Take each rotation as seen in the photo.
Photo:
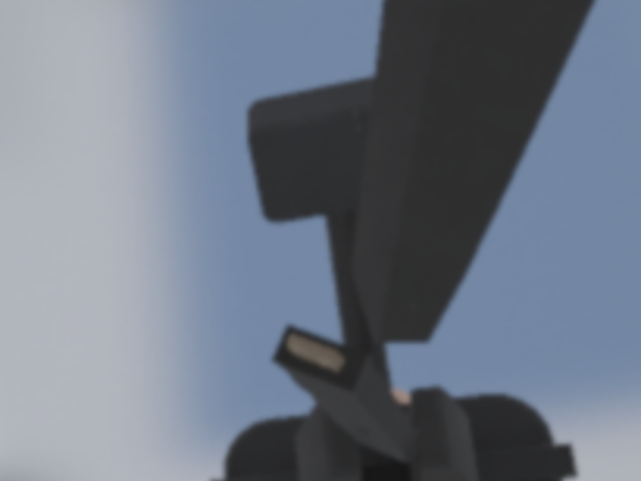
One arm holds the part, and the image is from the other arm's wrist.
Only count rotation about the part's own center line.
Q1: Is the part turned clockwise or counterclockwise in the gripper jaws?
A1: Clockwise
